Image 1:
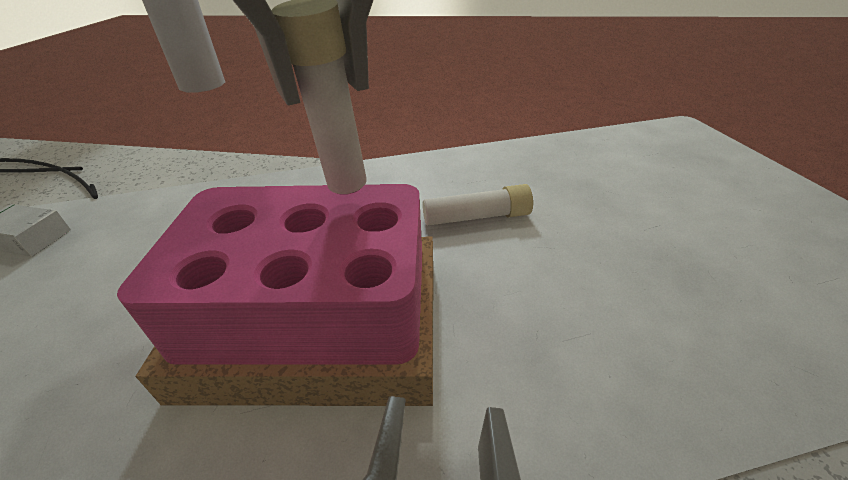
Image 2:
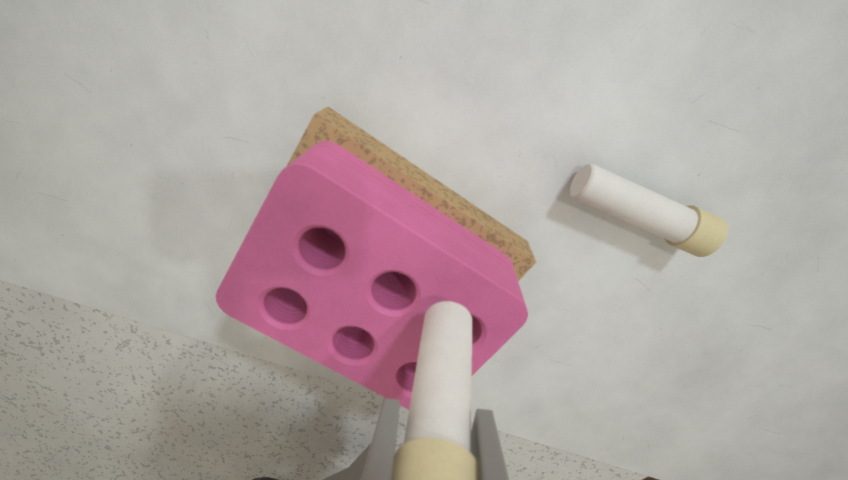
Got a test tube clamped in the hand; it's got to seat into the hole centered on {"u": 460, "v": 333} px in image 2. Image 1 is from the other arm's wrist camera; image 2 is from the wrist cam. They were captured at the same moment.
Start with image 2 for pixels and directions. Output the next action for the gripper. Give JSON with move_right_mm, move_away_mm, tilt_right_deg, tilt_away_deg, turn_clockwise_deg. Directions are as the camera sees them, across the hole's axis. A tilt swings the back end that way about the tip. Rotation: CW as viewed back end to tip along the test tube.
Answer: {"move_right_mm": 4.3, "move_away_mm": 16.0, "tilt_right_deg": 4, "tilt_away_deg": -3, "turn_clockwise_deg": 0}
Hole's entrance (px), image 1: [377, 216]
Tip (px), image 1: [347, 183]
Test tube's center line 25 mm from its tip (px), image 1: [335, 134]
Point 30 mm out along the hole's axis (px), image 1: [369, 156]
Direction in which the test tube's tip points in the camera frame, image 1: [0.06, 0.71, 0.71]
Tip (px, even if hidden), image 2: [448, 318]
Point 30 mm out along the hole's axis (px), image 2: [463, 388]
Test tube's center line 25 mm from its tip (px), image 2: [443, 369]
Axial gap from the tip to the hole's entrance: 11 mm
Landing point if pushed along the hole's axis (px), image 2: [447, 301]
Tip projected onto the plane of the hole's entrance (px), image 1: [351, 204]
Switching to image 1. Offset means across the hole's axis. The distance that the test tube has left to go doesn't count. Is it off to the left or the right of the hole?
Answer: left
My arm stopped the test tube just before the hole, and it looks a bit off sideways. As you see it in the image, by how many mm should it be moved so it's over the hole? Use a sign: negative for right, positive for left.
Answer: -11 mm
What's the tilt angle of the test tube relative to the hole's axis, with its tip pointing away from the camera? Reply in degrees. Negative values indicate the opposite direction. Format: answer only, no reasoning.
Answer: 4.7
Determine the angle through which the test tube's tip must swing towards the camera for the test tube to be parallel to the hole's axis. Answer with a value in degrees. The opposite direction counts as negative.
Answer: 4.7
